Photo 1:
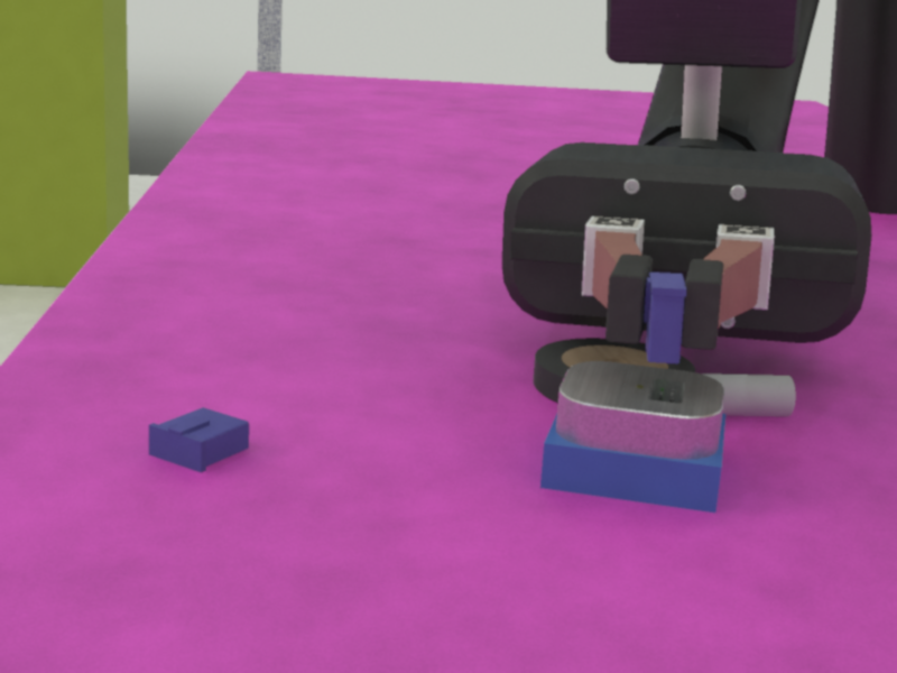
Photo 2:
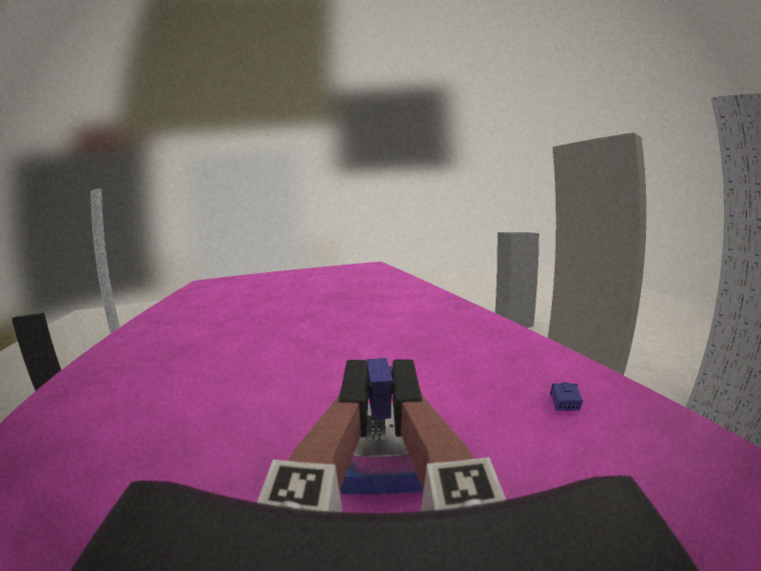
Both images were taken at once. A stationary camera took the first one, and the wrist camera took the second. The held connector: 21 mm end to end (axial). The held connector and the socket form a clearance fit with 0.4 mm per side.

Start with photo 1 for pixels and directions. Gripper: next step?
Swing the held connector's upper end 2° right and 2° towards the camera, pivoting on its lower end. Turn it 6° clockwise, as seen from its upper end. Move the held connector 2.4 mm right and 1.0 mm away from the camera. Then push it straight in.
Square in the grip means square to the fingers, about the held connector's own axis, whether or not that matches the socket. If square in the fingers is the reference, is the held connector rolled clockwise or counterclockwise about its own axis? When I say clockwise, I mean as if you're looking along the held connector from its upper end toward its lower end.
Counterclockwise
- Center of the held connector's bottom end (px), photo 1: (662, 354)
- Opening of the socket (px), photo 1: (666, 390)
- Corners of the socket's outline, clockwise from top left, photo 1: (652, 378), (685, 382), (681, 403), (647, 399)
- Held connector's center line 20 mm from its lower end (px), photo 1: (667, 283)
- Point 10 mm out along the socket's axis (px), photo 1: (670, 356)
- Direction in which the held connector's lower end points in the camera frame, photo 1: [-0.03, 0.97, 0.26]
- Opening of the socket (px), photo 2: (375, 426)
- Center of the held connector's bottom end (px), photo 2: (379, 407)
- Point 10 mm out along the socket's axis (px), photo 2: (374, 410)
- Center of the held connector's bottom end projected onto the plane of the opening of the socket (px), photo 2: (380, 425)
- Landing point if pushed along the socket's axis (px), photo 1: (658, 390)
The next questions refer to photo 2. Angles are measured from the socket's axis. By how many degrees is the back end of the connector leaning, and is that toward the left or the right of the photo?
2°, toward the right.
